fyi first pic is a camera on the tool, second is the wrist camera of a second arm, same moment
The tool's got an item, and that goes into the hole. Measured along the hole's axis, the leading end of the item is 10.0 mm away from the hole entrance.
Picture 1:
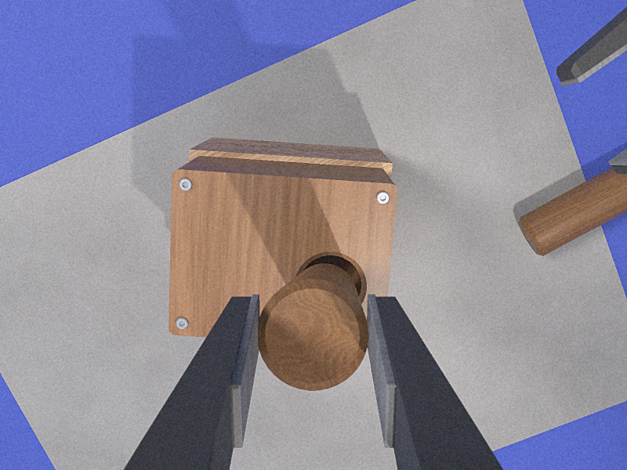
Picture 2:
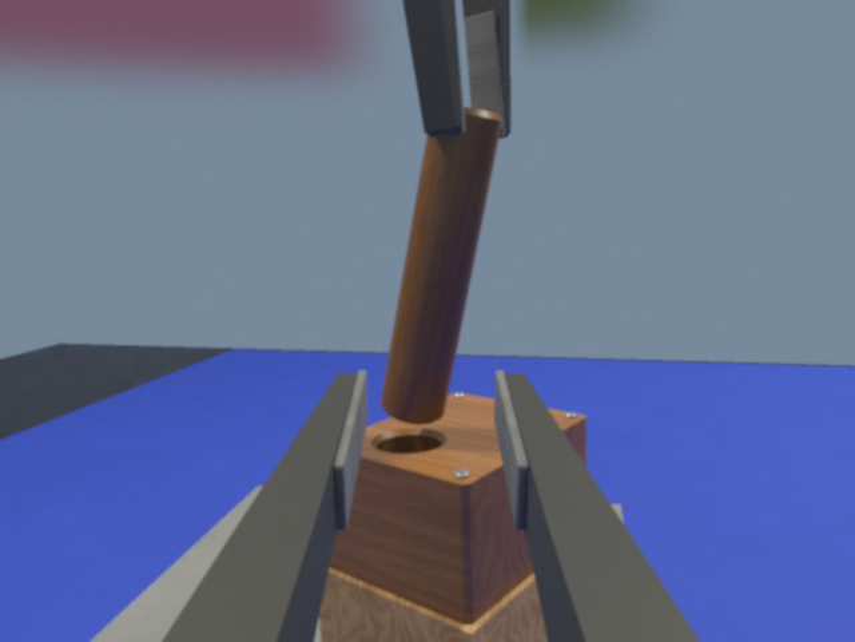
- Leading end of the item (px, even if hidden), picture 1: (324, 295)
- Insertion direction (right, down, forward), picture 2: [0.03, 0.99, 0.15]
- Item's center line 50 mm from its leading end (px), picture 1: (320, 308)
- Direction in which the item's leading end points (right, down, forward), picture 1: [0.04, 0.01, 1.00]
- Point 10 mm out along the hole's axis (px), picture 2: (408, 414)
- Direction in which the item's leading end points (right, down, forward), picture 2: [-0.18, 0.95, 0.25]
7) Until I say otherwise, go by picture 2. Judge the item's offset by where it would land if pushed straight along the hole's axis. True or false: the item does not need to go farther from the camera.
True
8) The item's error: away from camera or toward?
Away from the camera.
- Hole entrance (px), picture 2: (409, 440)
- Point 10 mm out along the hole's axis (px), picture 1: (330, 294)
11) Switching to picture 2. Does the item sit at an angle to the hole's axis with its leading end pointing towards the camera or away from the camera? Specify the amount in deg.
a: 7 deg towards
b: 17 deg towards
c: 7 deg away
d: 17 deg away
c
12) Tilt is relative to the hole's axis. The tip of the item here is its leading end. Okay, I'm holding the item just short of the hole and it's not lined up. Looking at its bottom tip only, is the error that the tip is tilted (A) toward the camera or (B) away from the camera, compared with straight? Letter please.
B
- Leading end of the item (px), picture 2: (411, 412)
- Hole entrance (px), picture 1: (330, 286)
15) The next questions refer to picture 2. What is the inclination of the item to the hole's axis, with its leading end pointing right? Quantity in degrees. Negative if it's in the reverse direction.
-12
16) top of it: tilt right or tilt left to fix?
left
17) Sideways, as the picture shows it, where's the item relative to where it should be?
Too far right
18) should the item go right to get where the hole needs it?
no
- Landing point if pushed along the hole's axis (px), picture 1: (324, 287)
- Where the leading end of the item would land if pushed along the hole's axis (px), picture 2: (412, 438)
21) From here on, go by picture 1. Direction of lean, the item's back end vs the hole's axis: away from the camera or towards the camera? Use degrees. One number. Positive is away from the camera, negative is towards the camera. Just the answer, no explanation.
-13
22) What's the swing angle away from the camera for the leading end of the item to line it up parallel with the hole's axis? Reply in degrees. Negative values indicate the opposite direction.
-13
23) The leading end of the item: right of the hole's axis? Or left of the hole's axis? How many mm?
Left, 2 mm
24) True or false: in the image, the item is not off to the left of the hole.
False
